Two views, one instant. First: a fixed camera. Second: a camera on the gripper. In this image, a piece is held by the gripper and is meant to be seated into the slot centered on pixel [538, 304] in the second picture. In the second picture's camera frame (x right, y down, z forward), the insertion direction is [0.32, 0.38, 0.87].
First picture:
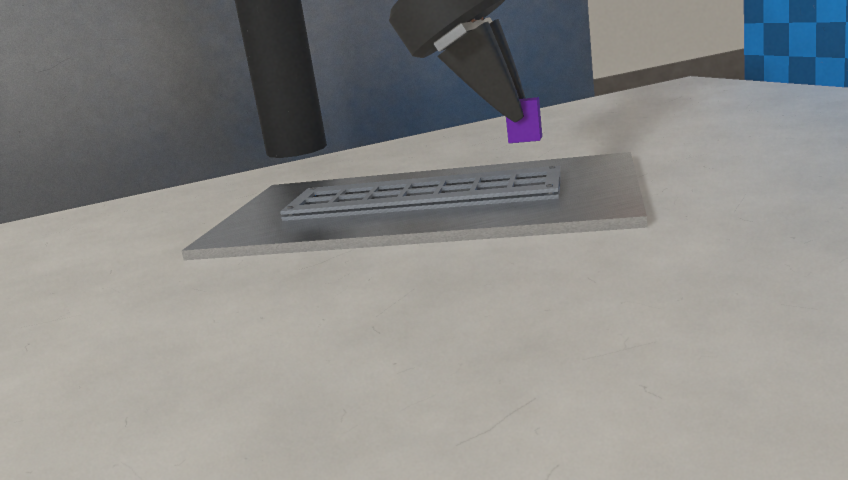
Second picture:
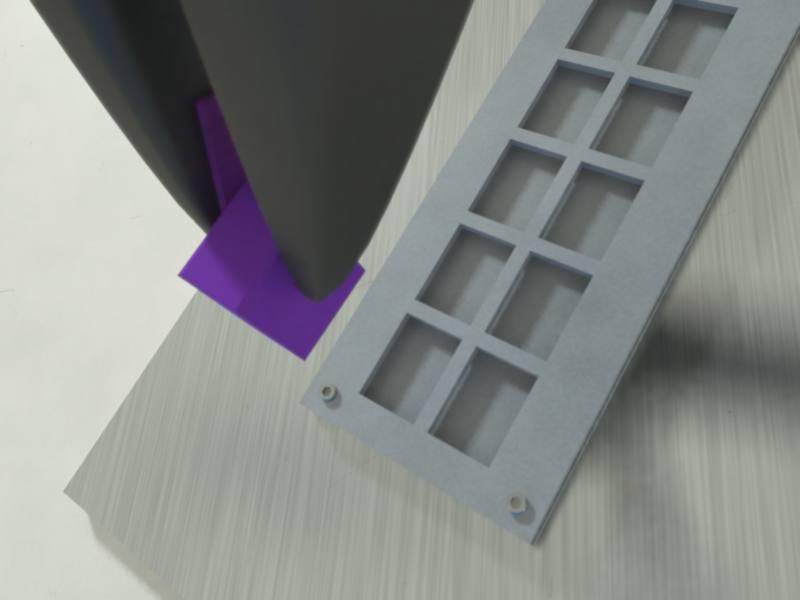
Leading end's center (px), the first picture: [525, 140]
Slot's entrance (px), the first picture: [494, 178]
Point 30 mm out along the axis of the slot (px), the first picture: [489, 136]
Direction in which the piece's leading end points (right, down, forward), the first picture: [0.13, 0.95, 0.27]
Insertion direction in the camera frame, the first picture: [0.14, 0.94, 0.31]
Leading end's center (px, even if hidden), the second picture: [309, 299]
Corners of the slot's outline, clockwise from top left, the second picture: [530, 250], [593, 275], [546, 361], [484, 332]
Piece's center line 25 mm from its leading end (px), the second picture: [245, 243]
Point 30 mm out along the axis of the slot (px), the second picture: [514, 241]
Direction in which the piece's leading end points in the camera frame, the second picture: [0.29, 0.36, 0.89]
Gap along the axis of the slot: 31 mm
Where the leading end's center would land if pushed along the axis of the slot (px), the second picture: [367, 351]
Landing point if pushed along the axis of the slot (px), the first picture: [530, 186]
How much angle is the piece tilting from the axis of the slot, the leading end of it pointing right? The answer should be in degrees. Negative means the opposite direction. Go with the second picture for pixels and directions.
-1.7
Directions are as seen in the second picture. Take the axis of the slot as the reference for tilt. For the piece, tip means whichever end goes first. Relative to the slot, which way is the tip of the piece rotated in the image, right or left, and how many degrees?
Left, 1.7 degrees
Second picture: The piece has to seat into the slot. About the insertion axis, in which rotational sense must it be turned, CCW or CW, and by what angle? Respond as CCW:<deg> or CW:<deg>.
CCW:2.8
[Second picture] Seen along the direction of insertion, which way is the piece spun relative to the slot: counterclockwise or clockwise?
It's spun clockwise.
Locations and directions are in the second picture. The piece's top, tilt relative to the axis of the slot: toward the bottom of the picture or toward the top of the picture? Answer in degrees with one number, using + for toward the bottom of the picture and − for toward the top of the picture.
1.3
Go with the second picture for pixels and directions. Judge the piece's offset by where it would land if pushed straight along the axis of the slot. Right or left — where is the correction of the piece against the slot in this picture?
Right
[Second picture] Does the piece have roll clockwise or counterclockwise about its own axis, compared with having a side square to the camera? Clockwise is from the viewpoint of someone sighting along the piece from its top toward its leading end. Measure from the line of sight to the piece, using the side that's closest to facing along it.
Counterclockwise
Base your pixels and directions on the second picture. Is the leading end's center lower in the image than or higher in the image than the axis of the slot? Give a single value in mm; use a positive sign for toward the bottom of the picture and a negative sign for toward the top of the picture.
6
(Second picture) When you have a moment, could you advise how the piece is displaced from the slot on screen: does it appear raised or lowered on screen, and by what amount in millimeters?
Lowered, 6 mm
